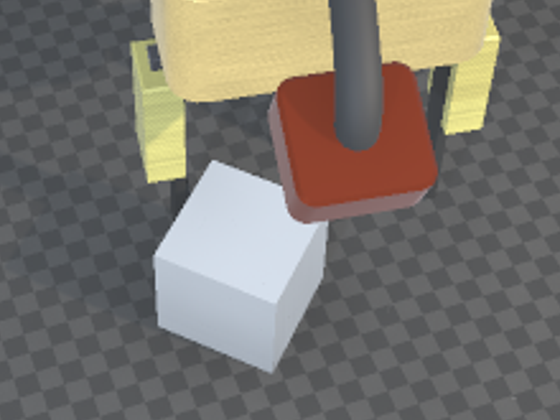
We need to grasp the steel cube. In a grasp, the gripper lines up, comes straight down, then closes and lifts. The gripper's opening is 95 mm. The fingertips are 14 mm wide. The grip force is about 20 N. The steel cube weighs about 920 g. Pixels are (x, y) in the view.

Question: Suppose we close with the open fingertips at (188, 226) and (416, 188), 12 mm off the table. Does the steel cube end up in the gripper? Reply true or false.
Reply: false
